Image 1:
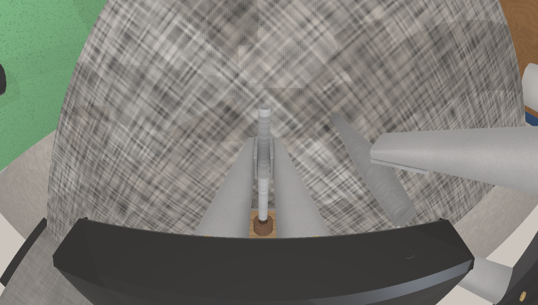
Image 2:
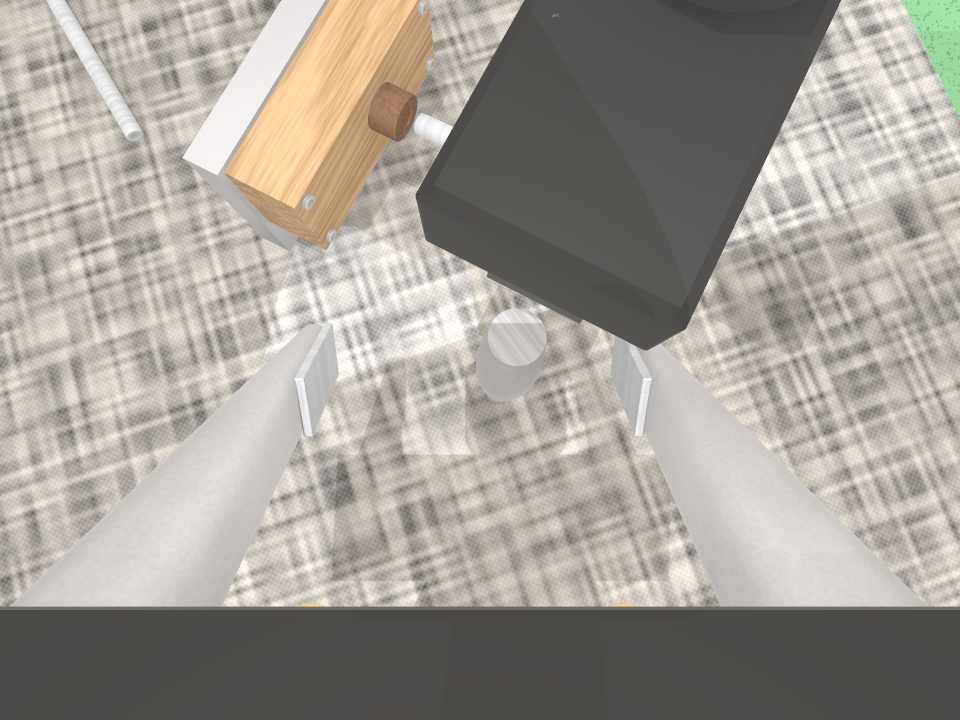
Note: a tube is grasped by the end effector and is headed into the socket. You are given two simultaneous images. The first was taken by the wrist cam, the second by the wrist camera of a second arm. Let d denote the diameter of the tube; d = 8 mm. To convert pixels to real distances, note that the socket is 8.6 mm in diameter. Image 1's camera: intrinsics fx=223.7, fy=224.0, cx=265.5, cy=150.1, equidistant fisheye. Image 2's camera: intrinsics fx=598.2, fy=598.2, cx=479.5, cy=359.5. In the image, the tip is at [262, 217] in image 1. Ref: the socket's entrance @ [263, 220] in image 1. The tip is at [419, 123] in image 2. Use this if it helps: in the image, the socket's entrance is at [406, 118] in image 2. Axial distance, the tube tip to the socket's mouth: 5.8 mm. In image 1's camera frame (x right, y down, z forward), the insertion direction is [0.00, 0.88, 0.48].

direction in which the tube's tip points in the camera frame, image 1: [-0.02, 0.83, 0.56]
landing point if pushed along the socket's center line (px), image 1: [262, 221]
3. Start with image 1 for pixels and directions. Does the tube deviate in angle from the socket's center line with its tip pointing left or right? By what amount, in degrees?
1° left
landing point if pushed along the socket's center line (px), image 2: [406, 117]
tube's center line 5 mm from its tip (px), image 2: [430, 128]
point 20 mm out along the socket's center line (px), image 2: [451, 140]
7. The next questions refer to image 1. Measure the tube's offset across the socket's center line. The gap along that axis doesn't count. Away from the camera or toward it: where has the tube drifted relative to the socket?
Toward it
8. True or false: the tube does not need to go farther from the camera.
False
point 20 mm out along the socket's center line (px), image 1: [262, 205]
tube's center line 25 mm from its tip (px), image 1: [263, 198]
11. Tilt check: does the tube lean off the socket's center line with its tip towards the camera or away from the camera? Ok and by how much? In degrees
6° away
